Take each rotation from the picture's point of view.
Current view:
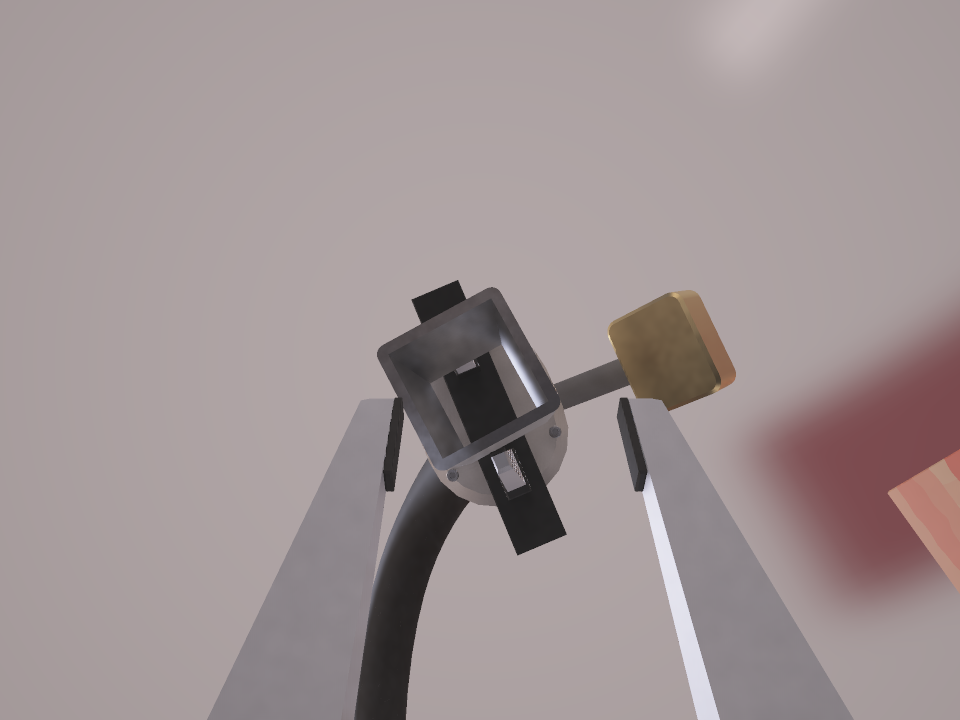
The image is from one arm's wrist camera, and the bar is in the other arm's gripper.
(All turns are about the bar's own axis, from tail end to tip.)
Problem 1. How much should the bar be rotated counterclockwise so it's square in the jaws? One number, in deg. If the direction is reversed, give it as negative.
-5.5
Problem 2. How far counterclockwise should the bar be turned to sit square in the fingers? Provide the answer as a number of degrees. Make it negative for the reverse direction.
-5.5
